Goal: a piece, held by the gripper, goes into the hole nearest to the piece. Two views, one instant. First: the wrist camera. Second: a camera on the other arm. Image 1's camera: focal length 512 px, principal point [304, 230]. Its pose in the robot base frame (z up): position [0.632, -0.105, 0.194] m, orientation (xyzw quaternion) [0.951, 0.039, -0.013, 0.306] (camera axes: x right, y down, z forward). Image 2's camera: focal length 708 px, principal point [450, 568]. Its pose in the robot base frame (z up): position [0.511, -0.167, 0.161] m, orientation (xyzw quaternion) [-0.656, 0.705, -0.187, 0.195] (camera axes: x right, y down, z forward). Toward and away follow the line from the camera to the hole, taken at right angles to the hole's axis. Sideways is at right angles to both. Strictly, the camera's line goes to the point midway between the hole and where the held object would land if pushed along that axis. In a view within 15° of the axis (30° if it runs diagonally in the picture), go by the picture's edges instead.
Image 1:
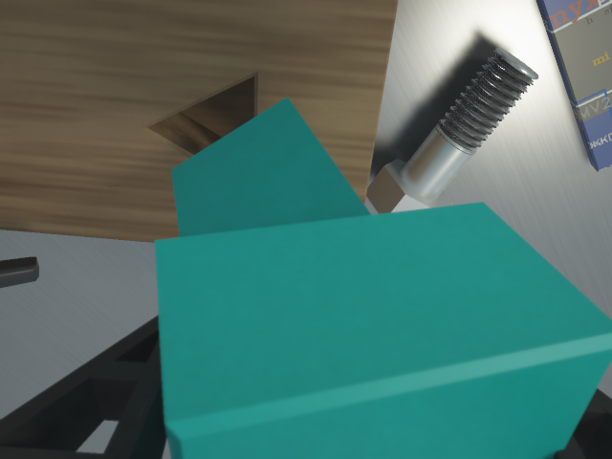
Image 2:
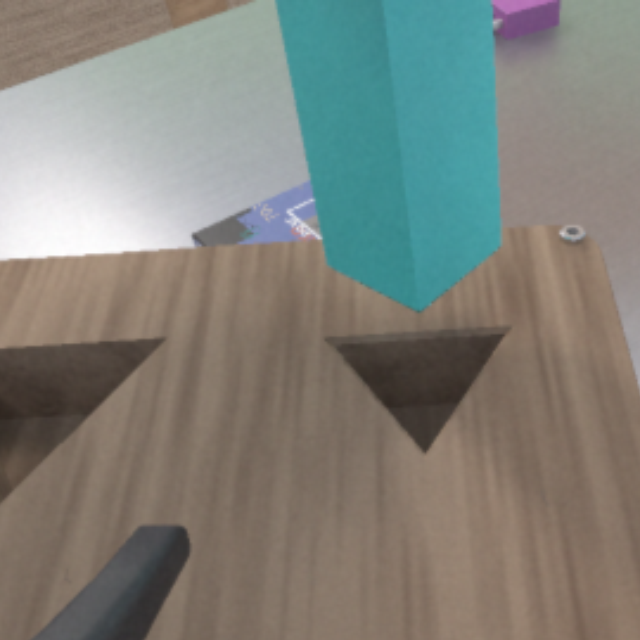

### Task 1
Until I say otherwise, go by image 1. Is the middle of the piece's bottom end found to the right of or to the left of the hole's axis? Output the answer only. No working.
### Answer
Right
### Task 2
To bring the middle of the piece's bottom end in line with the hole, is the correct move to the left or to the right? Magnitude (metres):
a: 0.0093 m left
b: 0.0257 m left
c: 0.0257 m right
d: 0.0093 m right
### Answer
a
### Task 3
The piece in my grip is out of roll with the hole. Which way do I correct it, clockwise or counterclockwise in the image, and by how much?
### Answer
Clockwise, by 1.5°.
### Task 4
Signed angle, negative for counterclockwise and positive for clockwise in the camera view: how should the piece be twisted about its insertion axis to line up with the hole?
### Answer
1.5°
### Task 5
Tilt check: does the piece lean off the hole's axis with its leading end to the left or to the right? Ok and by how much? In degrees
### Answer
16.3° left
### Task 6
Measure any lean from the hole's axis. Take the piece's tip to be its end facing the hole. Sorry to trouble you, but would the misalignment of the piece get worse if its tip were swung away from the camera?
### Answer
Yes
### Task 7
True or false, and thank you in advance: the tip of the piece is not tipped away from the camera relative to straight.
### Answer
False
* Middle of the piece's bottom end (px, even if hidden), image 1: [248, 160]
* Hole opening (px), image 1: [217, 135]
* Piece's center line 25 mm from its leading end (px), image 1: [270, 214]
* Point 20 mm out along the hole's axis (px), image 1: [201, 172]
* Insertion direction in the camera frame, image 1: [0.05, -0.58, 0.81]
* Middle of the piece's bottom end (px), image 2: [416, 278]
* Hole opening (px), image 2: [420, 370]
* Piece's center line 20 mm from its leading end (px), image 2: [401, 146]
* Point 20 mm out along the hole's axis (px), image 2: [412, 272]
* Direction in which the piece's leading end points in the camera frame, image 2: [0.09, 0.76, 0.65]
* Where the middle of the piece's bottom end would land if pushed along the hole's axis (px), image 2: [421, 333]
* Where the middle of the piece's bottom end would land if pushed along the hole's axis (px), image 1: [254, 139]
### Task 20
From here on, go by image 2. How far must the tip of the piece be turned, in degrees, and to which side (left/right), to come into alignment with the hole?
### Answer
2.1 degrees, left
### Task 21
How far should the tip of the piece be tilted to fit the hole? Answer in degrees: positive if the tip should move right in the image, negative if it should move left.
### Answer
-2.1°
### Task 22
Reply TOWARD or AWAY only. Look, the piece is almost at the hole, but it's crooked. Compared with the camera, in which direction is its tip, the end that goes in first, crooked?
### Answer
TOWARD
